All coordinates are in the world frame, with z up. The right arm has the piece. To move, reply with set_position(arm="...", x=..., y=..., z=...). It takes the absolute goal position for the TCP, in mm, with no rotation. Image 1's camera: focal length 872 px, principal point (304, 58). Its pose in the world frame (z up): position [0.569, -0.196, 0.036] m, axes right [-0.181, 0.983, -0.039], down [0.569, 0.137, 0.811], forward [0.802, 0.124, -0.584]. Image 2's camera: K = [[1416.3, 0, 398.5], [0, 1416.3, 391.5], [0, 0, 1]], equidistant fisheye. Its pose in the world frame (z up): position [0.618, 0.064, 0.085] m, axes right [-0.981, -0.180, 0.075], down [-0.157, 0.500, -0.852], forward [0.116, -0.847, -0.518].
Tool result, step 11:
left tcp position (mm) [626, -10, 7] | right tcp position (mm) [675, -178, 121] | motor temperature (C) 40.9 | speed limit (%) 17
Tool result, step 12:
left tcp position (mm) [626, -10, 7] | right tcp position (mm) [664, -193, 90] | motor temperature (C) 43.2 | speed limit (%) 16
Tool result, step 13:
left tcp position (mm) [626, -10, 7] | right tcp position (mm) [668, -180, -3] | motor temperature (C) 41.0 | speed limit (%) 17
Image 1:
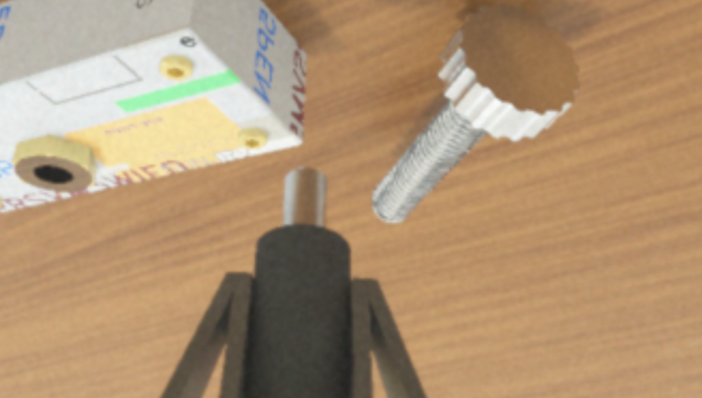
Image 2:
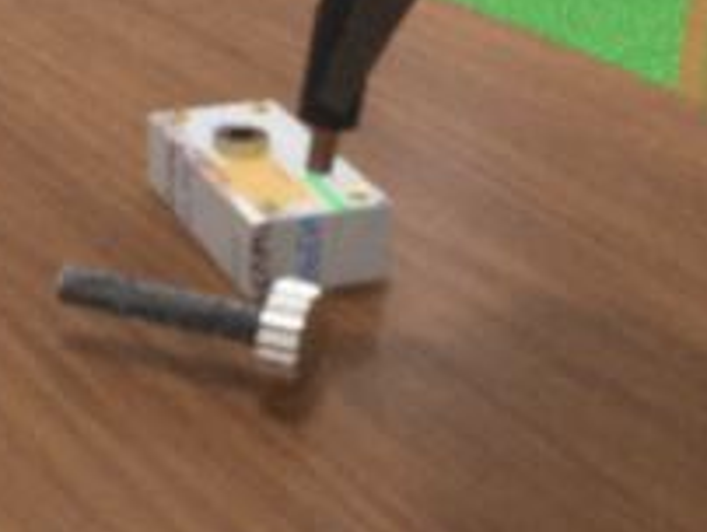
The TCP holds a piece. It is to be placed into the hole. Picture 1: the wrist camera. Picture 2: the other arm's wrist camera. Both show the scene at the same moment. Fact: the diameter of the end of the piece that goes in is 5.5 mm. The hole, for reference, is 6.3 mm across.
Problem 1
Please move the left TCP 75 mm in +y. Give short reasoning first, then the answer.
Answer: Now at [626, -10, 7]
Move by [0, 75, 0]
x: 626 + 0 = 626
y: -10 + 75 = 65
z: 7 + 0 = 7
Answer: set_position(arm="left", x=626, y=65, z=7)

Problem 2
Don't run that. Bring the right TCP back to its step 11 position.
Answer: set_position(arm="right", x=675, y=-178, z=121)
